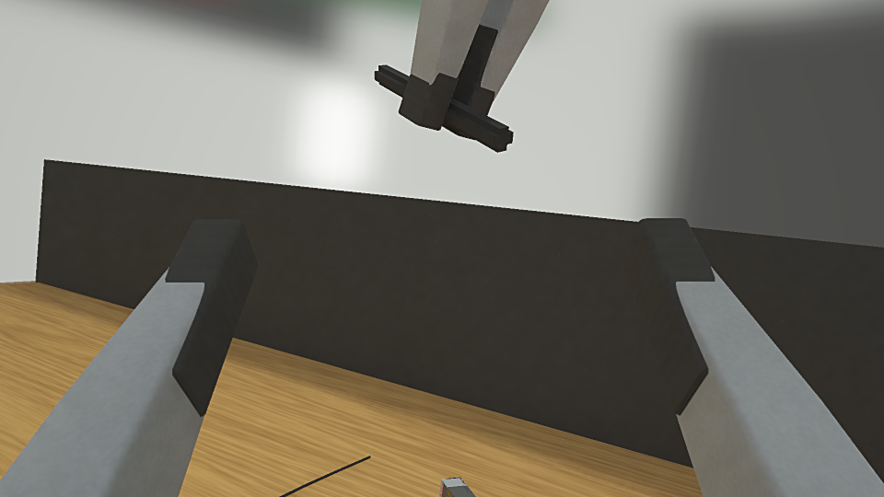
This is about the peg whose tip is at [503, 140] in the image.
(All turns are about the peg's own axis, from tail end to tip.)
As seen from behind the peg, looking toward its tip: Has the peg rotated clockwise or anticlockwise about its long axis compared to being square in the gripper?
clockwise
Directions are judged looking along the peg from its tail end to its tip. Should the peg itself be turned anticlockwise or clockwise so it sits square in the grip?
anticlockwise
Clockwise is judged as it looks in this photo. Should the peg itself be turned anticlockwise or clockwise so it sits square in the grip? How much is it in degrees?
22° clockwise
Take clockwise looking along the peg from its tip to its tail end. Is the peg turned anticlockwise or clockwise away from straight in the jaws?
anticlockwise
